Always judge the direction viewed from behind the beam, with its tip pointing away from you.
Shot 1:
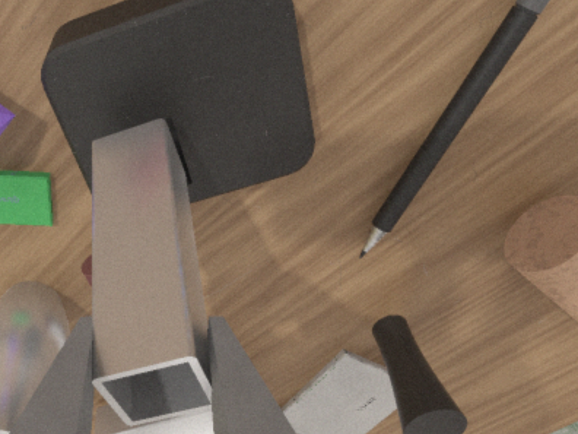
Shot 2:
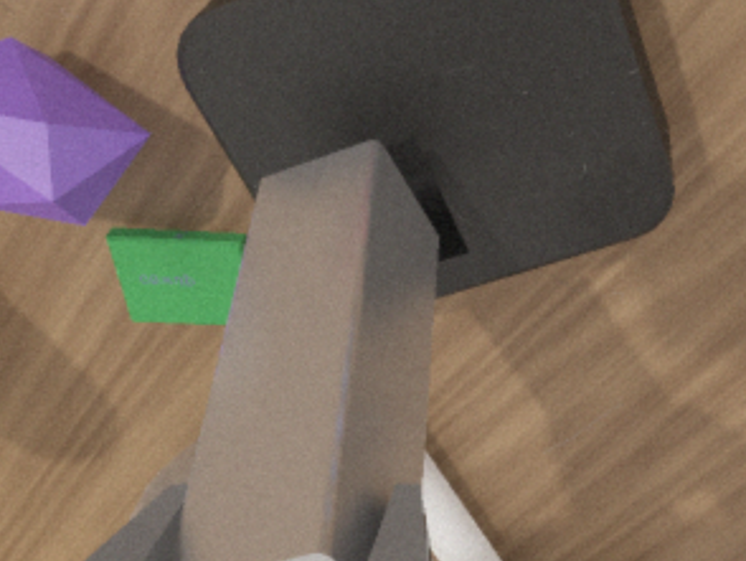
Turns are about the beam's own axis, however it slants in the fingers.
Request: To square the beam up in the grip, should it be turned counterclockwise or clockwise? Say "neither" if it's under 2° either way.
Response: Clockwise
